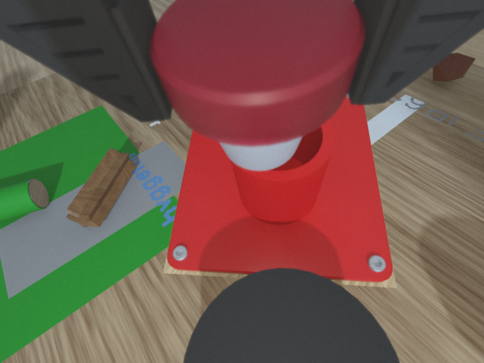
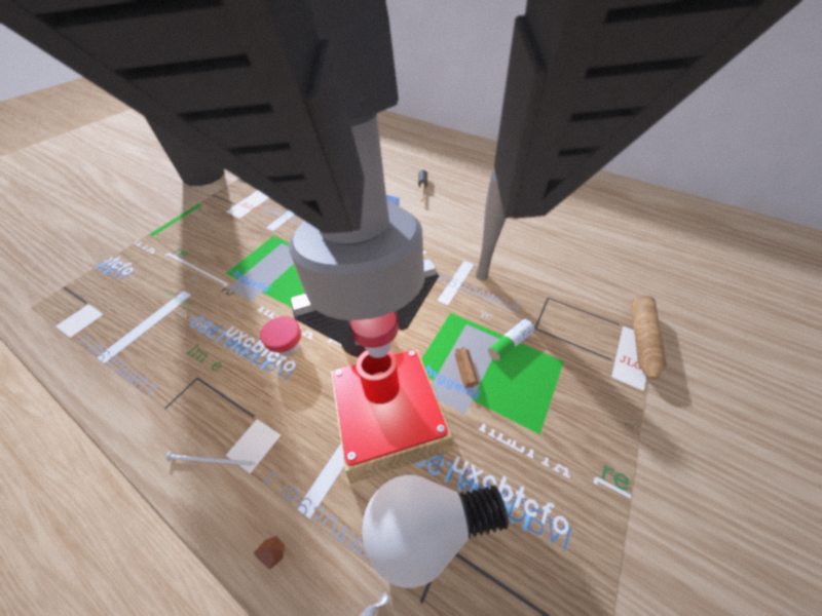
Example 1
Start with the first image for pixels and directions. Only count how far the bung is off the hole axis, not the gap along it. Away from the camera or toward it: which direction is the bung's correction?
Away from the camera.
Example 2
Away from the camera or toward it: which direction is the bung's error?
Toward the camera.
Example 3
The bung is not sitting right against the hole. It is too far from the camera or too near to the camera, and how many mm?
Too near to the camera, by 7 mm.
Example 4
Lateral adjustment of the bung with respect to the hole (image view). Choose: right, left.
Right
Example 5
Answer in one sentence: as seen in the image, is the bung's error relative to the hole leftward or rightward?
Its error is leftward.
